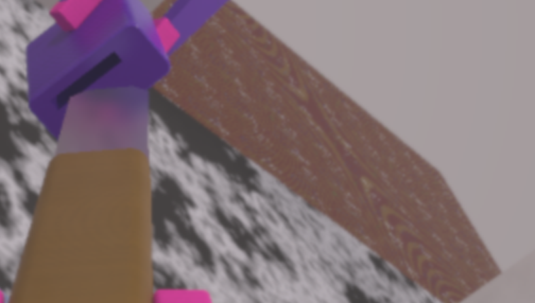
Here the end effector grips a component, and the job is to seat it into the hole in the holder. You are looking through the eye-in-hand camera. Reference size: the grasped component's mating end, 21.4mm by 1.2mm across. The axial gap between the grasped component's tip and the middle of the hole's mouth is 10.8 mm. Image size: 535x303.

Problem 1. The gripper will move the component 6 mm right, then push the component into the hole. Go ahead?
Not yet. That move goes the wrong way. Swing the component's tail end 5.3 deg right and 10.8 deg away from the camera, pivoting on its leading end. Turn it 33.0 deg counterclockwise, as seen from its tail end. Move the component 6 mm left. Then push it straight in.

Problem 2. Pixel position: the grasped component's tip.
(110, 89)

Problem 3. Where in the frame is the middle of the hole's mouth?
(85, 81)

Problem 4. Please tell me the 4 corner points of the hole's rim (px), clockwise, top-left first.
(49, 101), (114, 51), (122, 60), (58, 110)

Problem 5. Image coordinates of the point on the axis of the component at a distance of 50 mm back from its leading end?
(103, 139)

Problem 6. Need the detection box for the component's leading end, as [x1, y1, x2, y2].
[87, 86, 132, 92]

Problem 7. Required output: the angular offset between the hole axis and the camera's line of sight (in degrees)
23.1 deg

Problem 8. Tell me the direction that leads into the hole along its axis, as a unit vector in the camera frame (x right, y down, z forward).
[-0.03, -0.34, 0.94]

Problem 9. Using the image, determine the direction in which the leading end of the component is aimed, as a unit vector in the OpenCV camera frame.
[0.10, -0.18, 0.98]

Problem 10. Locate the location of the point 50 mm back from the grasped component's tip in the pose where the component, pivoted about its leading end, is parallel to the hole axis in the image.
(130, 172)

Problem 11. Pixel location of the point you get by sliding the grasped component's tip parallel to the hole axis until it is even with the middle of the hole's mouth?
(106, 74)
